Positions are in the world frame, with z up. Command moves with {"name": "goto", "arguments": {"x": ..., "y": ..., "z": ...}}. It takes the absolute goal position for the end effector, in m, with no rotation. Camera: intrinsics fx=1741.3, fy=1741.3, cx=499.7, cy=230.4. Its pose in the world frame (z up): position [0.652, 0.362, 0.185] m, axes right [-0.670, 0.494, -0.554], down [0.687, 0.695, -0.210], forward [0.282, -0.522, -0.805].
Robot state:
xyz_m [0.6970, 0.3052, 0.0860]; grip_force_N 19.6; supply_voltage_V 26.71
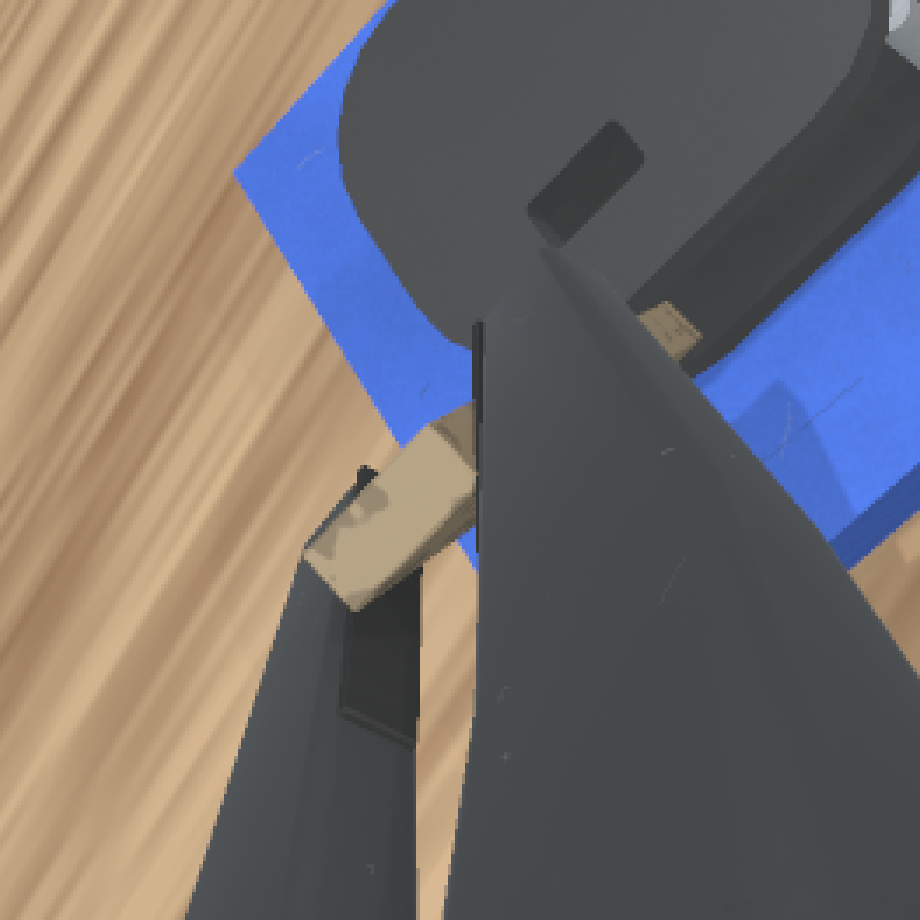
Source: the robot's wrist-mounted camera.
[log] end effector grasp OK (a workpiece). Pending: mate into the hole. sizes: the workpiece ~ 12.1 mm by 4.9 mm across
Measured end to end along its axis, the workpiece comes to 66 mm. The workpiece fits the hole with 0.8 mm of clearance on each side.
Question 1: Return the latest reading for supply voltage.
26.71 V

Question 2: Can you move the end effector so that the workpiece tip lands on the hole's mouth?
{"name": "goto", "arguments": {"x": 0.6915, "y": 0.2853, "z": 0.0840}}
